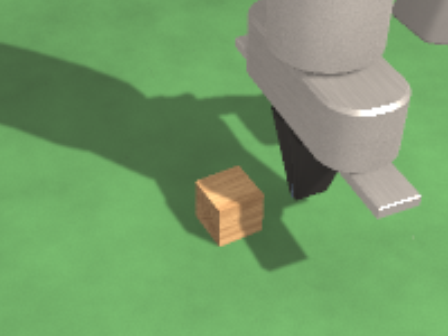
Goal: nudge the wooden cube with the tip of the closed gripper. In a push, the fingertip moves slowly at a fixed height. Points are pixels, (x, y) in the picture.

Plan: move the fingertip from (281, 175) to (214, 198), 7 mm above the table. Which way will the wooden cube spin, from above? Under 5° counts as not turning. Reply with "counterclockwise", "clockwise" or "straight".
counterclockwise
